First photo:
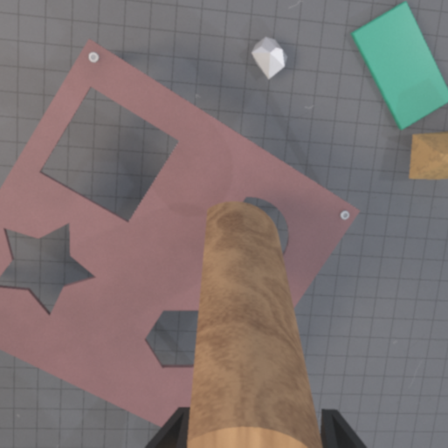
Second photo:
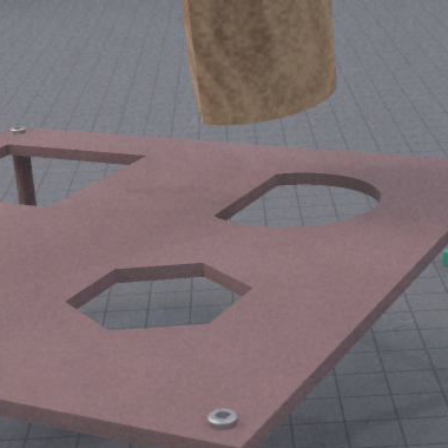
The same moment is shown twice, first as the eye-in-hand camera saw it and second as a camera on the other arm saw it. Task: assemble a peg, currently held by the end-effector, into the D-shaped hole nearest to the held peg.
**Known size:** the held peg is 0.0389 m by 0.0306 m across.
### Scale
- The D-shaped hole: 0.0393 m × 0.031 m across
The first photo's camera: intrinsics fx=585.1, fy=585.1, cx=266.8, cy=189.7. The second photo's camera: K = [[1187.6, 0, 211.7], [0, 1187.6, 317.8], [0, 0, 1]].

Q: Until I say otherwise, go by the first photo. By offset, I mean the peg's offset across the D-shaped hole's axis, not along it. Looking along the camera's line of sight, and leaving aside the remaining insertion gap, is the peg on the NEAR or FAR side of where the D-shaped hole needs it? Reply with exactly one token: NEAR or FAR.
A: NEAR

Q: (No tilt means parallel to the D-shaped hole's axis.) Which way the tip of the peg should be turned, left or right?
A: It should be turned to the left.

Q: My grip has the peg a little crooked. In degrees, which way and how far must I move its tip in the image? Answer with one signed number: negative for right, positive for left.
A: 5°

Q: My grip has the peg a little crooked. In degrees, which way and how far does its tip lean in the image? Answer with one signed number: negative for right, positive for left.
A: -5°

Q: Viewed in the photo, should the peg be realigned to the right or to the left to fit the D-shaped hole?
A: Right

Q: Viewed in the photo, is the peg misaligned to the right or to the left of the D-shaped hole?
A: Left

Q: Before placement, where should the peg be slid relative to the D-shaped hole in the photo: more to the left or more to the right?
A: It should be slid more to the right.

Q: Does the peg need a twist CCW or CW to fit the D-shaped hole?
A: It needs a 32° twist CW.

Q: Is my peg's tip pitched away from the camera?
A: No.
